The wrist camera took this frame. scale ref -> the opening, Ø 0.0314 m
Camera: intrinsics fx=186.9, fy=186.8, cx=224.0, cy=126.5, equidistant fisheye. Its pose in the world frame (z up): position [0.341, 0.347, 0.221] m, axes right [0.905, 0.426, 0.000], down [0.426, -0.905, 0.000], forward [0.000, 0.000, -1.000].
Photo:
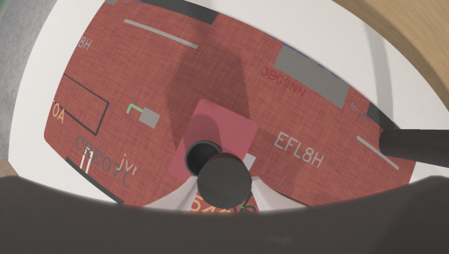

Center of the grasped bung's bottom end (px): [225, 167]
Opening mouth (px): [203, 160]
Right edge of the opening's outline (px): [221, 160]
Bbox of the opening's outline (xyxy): [186, 143, 221, 176]
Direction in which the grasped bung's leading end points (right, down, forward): [0.02, -0.03, 1.00]
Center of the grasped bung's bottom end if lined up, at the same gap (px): [200, 164]
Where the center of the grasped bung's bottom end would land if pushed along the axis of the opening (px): [225, 162]
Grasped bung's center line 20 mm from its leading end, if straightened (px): [225, 173]

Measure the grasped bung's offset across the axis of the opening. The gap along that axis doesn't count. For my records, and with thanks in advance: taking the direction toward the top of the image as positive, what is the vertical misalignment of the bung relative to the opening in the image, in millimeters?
-2.1 mm

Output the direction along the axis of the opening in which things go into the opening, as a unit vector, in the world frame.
[0.00, 0.00, -1.00]

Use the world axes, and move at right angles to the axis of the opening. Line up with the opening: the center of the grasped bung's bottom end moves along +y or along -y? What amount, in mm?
6.4 mm -y

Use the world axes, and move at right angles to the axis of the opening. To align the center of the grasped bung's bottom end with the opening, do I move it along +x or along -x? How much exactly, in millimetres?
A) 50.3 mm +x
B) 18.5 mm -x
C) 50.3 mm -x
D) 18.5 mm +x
B

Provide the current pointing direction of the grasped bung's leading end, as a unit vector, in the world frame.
[0.01, 0.04, -1.00]

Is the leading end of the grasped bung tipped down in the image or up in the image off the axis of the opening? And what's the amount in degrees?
1.7° up
